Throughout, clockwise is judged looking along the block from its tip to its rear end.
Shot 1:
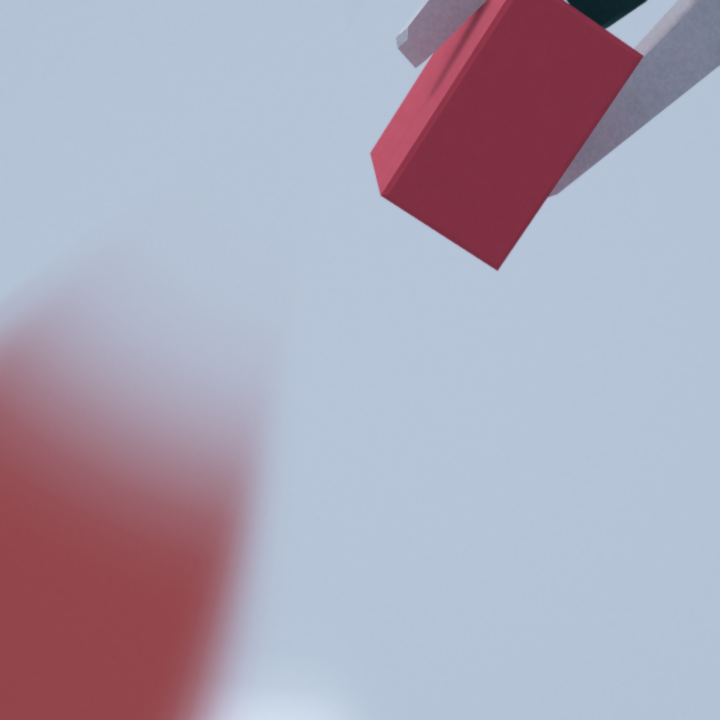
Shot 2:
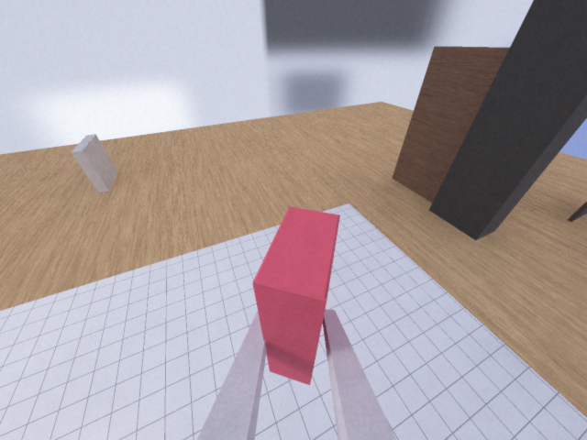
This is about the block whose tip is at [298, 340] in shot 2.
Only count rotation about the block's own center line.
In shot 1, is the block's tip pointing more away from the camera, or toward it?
Toward
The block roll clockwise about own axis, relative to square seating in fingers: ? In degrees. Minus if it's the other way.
-14
